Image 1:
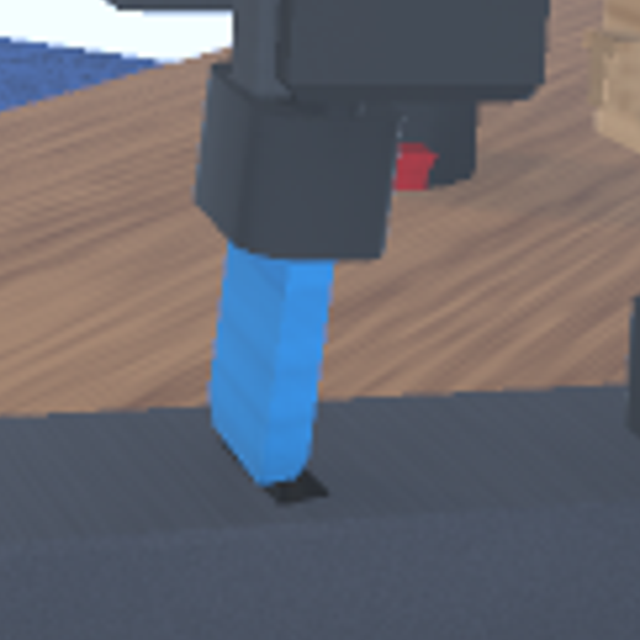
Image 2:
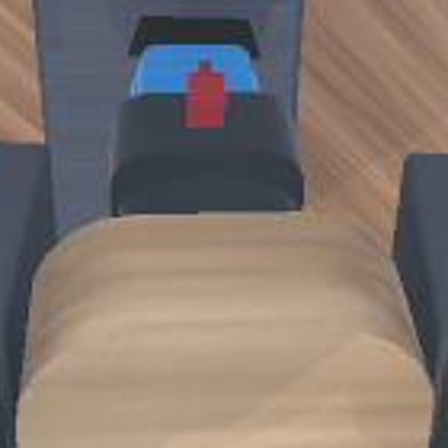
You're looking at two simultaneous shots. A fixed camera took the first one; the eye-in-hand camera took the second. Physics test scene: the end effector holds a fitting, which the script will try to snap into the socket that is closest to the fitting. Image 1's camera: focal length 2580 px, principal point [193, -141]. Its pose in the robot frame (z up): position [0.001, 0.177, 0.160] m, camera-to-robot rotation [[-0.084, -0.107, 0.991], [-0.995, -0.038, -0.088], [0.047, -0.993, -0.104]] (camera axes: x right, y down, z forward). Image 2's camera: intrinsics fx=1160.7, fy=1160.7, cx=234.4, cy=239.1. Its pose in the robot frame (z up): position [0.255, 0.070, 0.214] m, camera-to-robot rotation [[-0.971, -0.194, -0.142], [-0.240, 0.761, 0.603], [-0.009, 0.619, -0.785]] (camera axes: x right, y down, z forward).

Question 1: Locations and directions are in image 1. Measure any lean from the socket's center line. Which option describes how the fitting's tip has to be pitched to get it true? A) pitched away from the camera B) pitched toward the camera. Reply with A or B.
B

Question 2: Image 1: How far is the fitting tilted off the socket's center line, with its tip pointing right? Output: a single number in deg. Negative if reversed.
-4

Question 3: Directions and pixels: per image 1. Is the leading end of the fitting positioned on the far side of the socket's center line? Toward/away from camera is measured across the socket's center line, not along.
No

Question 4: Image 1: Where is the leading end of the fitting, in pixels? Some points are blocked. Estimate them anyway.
[256, 454]

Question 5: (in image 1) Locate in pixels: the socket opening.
[277, 471]

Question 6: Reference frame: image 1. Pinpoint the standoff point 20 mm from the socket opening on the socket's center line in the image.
[287, 270]

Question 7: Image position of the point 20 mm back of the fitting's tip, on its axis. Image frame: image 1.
[282, 257]

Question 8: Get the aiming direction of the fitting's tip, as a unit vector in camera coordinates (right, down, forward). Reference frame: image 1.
[-0.12, 0.98, 0.16]

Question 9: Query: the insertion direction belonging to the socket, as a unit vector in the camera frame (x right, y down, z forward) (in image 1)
[-0.05, 0.99, 0.10]

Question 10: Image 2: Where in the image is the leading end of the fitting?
[194, 59]

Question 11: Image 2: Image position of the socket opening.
[194, 37]

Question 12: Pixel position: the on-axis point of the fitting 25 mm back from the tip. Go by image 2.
[202, 156]

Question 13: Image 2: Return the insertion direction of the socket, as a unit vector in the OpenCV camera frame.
[0.01, -0.62, 0.79]

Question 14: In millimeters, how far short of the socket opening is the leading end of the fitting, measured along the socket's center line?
1.9 mm

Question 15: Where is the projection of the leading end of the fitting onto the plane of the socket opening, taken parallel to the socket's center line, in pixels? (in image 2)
[194, 52]

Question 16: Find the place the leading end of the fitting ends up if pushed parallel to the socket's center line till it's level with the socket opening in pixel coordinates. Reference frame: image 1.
[255, 473]
